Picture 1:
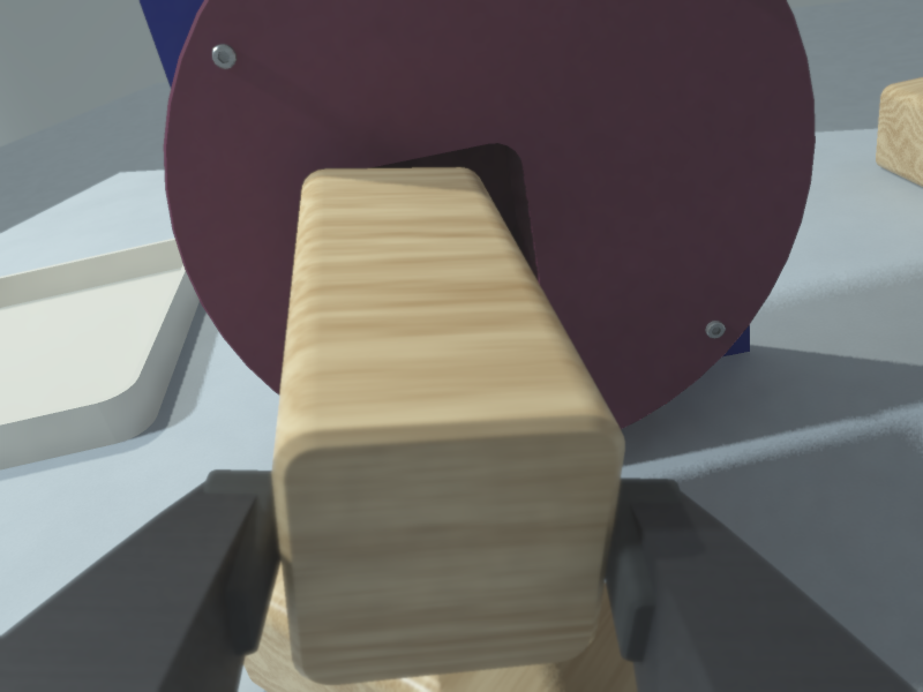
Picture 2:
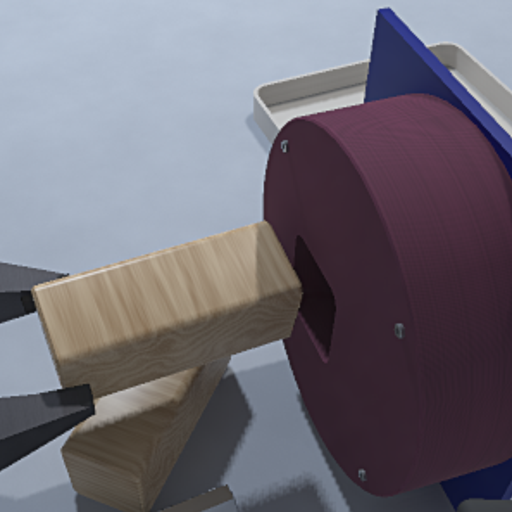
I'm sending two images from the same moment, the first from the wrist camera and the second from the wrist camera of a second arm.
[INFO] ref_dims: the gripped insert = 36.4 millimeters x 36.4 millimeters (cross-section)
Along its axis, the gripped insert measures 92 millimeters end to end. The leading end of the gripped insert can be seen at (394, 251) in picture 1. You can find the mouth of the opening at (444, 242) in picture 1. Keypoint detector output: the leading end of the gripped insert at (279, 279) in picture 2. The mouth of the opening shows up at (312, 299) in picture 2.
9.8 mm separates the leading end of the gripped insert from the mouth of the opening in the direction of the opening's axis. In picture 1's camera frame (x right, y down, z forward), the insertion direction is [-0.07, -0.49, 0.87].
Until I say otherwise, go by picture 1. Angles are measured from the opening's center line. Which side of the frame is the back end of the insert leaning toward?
Right
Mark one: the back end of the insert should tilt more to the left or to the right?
left
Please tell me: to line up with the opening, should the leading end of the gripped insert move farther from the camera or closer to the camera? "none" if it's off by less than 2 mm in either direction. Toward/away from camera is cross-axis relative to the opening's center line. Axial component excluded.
Farther
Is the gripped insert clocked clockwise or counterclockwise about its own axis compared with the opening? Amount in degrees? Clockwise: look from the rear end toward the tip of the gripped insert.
Clockwise, 12 degrees
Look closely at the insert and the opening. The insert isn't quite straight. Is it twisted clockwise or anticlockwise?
clockwise
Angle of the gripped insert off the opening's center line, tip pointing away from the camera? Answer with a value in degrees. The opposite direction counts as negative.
1
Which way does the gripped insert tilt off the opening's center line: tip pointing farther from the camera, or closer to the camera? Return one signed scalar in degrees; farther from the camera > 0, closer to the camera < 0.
1
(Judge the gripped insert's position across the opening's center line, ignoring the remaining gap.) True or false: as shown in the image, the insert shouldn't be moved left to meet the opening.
True
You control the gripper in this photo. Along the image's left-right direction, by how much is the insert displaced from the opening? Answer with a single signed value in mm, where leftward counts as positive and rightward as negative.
+11.0 mm
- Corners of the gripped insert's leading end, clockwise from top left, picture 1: (306, 173), (476, 171), (471, 320), (317, 327)
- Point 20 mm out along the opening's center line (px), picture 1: (449, 279)
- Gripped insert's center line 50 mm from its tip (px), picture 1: (416, 371)
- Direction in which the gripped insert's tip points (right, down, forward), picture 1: [-0.14, -0.47, 0.87]
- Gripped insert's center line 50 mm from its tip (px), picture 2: (158, 316)
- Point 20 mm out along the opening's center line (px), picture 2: (263, 311)
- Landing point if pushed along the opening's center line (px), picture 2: (302, 273)
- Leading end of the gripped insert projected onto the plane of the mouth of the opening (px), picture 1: (394, 234)
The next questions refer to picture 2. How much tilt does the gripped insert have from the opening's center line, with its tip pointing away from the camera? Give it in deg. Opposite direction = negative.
3
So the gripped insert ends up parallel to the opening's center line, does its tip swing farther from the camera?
No
